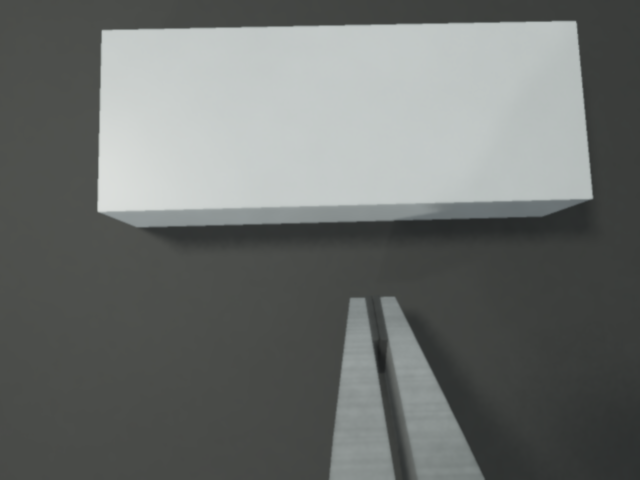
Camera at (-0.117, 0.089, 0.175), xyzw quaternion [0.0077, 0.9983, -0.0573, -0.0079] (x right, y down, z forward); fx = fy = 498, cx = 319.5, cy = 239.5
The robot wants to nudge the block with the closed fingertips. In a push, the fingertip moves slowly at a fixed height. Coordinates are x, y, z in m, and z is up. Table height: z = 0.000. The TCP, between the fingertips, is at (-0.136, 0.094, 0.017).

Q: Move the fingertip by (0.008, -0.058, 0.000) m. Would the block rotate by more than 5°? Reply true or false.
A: false

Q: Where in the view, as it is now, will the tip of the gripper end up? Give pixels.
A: (342, 133)
